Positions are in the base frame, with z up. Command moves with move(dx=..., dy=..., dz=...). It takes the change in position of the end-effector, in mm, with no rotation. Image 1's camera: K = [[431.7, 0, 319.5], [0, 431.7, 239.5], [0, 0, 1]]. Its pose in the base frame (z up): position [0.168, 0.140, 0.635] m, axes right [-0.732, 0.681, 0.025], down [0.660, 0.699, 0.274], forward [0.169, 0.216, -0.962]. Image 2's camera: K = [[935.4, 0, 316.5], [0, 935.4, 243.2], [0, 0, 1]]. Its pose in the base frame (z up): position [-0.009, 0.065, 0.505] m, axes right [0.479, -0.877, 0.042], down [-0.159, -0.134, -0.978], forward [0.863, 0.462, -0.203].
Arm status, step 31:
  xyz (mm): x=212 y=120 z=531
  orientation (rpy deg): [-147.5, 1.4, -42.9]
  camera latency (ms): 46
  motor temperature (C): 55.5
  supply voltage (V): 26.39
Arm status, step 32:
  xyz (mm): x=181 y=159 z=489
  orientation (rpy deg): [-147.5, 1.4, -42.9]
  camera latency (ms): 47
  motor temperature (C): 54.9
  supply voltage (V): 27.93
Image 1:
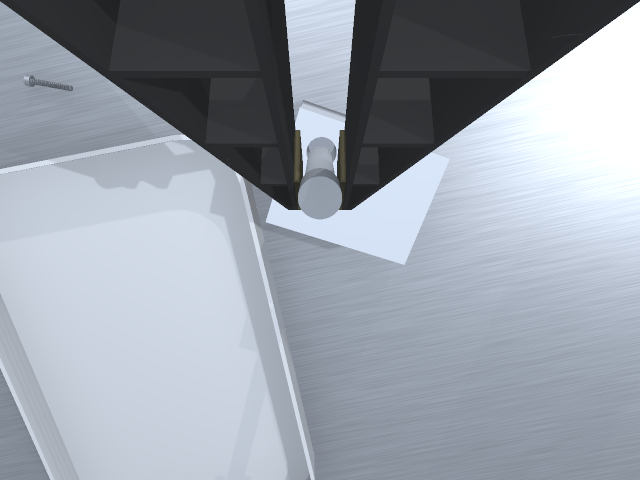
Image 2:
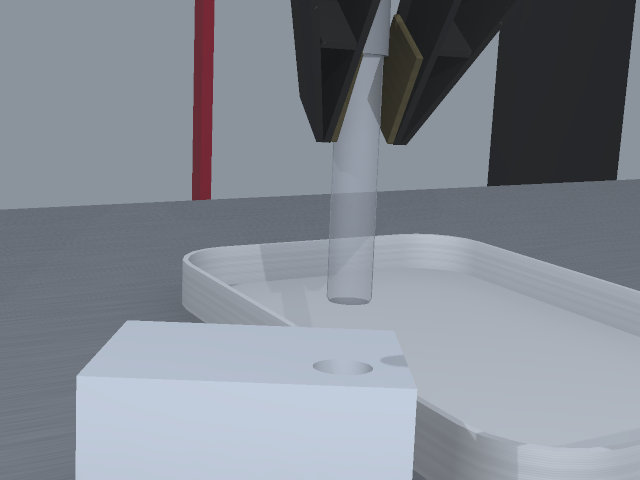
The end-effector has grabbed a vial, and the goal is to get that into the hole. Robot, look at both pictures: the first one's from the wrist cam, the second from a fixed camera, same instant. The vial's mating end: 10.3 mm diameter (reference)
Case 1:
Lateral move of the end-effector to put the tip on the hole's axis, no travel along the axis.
move(dx=-1, dy=0, dz=0)
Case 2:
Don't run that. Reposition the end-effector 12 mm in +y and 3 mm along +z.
move(dx=0, dy=12, dz=3)
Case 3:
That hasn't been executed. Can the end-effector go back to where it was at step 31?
move(dx=31, dy=-39, dz=42)
